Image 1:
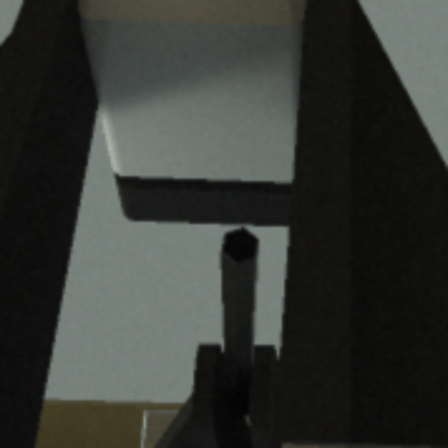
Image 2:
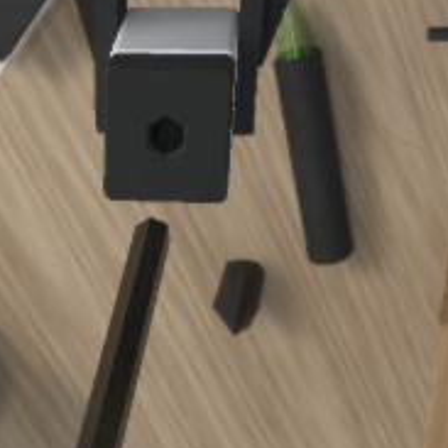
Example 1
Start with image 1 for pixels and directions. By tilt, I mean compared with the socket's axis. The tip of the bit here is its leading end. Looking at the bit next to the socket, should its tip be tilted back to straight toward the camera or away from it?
Its tip should be tilted back away from the camera.
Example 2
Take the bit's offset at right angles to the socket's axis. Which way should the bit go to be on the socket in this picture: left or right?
left
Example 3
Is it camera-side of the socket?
No.
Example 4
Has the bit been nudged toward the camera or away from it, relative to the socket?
Away from it
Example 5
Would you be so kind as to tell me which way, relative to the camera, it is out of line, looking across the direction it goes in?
Away from the camera
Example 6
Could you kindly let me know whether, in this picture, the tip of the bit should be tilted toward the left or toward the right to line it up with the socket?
The tip should be tilted toward the left.
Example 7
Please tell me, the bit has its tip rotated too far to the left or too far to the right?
Too far to the right.
